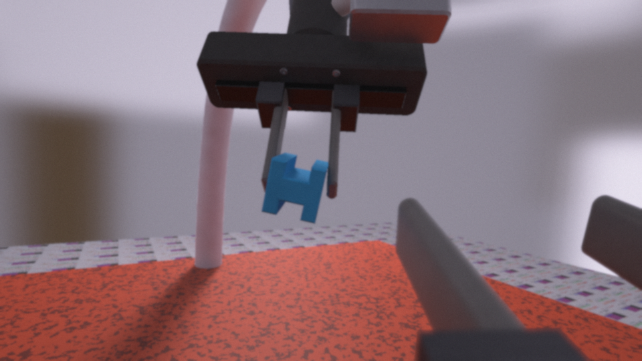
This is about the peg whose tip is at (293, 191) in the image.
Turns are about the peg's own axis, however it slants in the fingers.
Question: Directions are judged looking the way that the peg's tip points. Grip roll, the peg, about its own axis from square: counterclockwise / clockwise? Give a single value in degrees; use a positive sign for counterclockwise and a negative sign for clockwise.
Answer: 9.8
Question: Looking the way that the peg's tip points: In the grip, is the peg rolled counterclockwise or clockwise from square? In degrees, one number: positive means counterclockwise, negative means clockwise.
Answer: 9.8
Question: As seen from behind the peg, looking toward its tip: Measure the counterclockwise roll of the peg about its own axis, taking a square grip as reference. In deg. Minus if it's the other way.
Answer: 9.8
